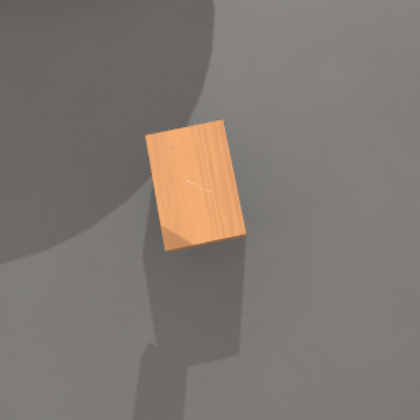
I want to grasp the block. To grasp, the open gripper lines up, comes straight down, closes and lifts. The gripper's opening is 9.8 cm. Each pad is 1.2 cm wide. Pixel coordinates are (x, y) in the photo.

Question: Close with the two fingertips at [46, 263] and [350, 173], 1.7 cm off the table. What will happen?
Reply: It's held firmly, and lifts cleanly.
